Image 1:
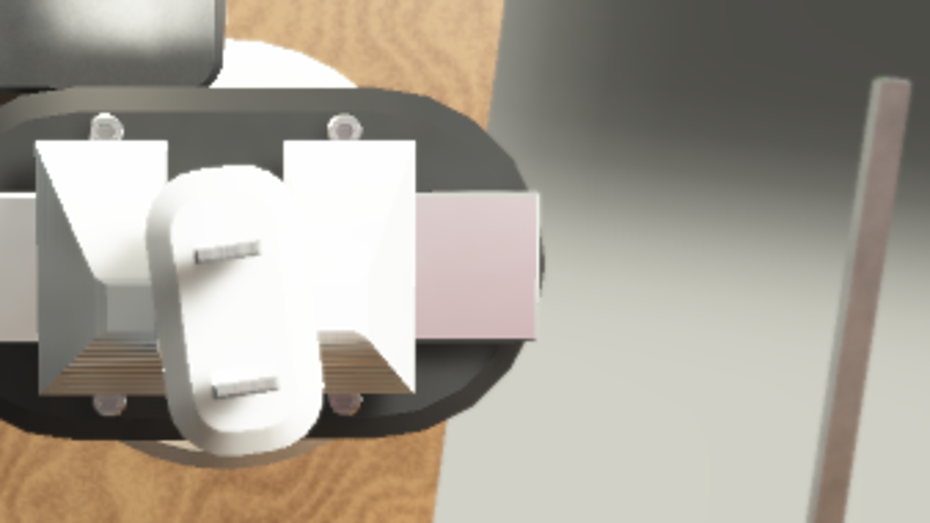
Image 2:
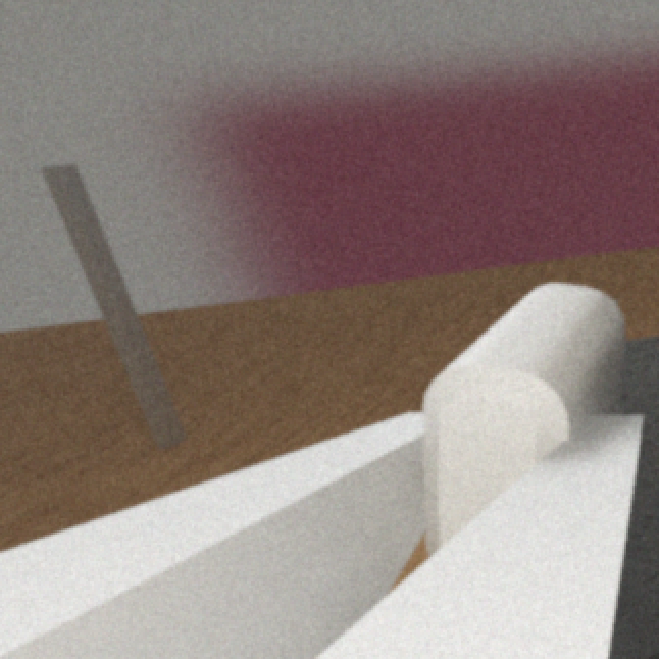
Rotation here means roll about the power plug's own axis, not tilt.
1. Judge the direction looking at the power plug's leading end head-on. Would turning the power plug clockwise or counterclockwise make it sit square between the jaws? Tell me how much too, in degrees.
clockwise, 7 degrees

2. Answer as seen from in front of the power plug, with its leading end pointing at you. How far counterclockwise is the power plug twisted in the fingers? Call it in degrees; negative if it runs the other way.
+7

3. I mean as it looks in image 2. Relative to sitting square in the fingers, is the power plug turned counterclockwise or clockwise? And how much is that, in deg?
clockwise, 7 degrees

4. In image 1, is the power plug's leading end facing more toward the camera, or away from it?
toward
